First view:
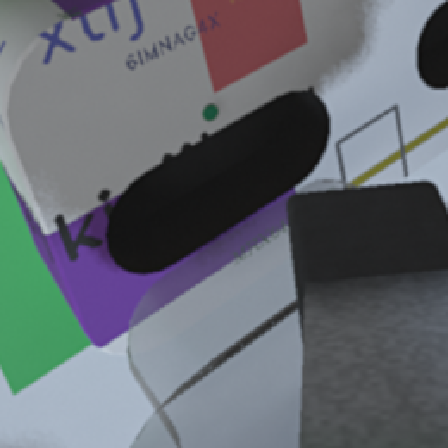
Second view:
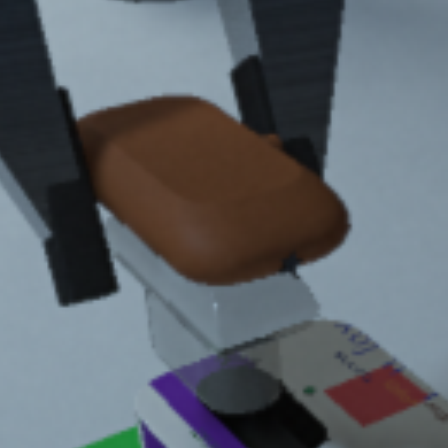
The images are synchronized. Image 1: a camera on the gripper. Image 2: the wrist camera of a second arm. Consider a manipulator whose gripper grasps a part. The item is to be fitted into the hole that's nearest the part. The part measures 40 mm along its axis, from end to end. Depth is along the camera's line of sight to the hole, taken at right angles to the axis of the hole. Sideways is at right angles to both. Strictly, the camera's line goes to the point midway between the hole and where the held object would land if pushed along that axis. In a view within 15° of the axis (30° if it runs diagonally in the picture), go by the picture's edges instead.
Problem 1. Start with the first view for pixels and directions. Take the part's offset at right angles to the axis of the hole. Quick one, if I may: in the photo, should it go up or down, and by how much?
Up, 6 mm

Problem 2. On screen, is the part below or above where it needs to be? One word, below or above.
below

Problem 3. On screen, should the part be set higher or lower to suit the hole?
higher

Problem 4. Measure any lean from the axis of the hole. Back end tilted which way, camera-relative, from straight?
Toward the camera.

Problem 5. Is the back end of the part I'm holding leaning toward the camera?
Yes.

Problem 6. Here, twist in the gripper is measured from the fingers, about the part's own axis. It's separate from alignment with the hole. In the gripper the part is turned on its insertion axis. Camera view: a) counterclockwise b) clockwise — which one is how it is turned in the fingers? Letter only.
a

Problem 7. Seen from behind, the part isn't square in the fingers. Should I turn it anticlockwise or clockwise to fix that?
clockwise

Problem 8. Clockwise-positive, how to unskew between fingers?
+8°
